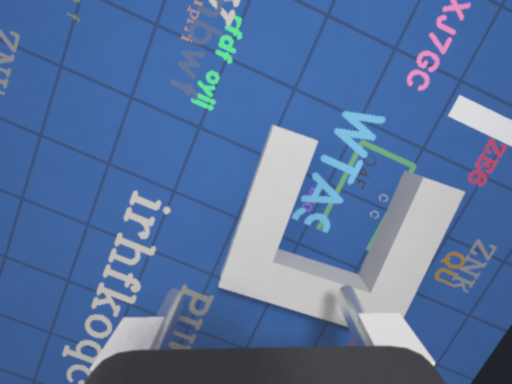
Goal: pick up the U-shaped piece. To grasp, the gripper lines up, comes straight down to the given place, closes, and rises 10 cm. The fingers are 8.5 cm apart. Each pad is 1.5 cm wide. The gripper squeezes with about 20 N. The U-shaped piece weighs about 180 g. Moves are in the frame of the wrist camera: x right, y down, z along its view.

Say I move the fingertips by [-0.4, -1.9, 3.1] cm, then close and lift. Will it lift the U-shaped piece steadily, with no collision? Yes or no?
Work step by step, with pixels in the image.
Open fingertips: [187, 254] and [320, 251]
Their height above the table: 2.2 cm
Way in: clear.
The fingers overlap it by 0.4 cm from their tips.
Width at the pads: 3.1 cm
Once gripped, the pads press on it about 20° from head-on.
Weight: about 180 g
Center of mass: [327, 246], 5.0 cm horizontally from the middle of where it's gripped
The pads can hold that.
Answer: Yes
